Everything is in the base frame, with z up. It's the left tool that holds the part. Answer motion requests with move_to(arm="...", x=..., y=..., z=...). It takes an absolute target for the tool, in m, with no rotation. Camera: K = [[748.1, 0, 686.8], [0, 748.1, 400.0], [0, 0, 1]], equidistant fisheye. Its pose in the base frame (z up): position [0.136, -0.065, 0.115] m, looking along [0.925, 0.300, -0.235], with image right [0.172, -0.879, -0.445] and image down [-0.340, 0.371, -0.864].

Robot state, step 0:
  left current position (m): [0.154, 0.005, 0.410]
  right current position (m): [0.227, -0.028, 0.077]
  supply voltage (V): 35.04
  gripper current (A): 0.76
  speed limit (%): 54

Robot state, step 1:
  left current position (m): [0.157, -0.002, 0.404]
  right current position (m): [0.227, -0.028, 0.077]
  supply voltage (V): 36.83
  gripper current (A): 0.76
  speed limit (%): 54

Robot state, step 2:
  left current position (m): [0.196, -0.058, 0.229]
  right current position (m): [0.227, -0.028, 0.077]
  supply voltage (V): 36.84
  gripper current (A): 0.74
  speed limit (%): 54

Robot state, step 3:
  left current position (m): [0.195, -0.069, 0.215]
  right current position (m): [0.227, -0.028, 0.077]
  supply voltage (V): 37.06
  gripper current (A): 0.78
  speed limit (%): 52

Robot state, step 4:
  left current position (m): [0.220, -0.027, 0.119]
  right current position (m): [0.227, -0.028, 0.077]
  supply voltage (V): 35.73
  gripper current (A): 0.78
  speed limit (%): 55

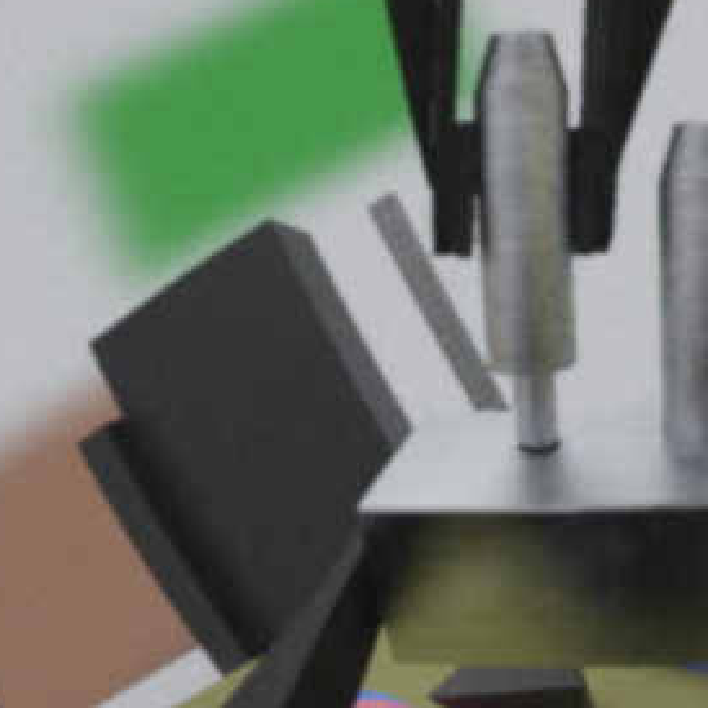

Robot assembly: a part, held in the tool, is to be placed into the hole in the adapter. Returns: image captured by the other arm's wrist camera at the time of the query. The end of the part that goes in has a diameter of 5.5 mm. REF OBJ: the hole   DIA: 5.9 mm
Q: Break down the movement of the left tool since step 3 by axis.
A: [0.025, 0.042, -0.096]
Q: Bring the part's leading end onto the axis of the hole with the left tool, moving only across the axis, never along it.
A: move_to(arm="left", x=0.220, y=-0.027, z=0.119)
